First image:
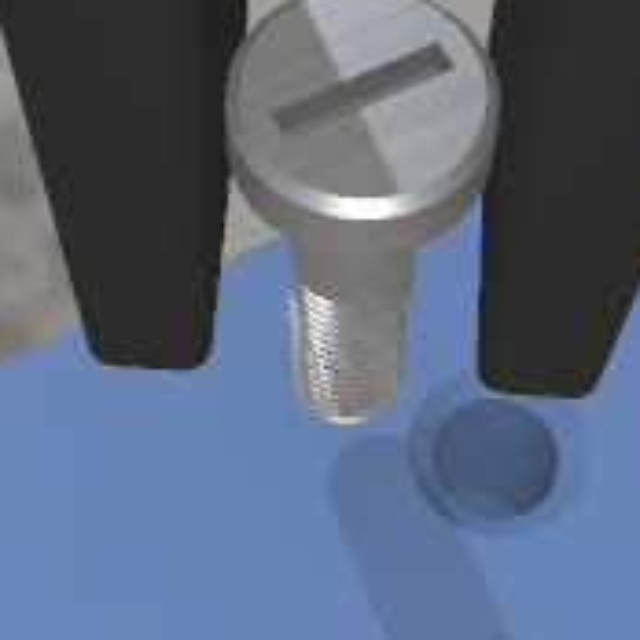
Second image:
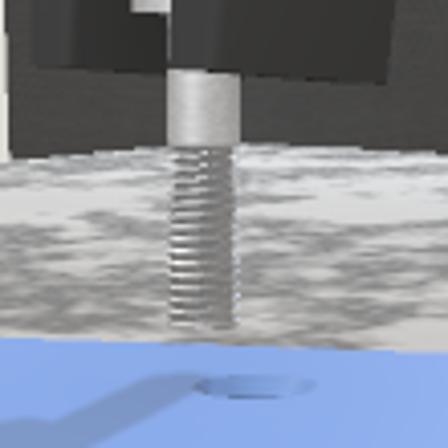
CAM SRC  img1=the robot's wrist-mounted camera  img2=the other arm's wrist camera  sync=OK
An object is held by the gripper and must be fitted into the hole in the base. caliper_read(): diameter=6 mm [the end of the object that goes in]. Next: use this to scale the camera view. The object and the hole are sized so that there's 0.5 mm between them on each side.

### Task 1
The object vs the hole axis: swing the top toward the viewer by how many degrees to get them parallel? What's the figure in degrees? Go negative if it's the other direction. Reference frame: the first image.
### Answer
+2
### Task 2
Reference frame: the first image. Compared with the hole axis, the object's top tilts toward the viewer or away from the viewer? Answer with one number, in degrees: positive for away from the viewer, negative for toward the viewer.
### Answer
+2
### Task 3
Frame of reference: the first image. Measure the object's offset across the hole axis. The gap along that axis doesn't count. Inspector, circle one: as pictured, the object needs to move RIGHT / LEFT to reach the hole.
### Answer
Right
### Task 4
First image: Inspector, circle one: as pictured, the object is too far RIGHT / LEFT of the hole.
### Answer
Left
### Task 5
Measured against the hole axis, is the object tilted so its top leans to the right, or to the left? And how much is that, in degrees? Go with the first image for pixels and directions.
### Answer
0°
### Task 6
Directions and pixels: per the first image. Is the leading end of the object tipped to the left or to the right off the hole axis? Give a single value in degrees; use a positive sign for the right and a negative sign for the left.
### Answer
0
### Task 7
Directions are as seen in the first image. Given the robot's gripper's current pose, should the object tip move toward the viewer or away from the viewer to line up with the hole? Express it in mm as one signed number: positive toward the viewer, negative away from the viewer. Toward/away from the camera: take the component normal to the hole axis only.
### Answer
+1
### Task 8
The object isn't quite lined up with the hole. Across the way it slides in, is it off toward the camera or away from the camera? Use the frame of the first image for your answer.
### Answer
away
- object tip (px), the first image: (344, 374)
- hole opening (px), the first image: (497, 449)
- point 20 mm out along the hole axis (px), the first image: (537, 299)
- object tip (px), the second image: (202, 325)
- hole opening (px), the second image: (255, 386)
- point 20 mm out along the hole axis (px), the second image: (252, 124)
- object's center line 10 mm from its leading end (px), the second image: (203, 201)
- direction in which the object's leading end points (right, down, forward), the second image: [-0.01, 0.99, 0.14]
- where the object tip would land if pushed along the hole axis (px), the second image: (203, 367)
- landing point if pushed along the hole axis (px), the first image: (342, 398)
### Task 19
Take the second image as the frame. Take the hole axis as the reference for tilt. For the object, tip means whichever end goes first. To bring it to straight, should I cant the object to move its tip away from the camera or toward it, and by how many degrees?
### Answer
Tip away from the camera, 2°
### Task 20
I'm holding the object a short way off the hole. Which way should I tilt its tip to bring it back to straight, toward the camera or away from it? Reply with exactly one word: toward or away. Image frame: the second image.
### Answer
away
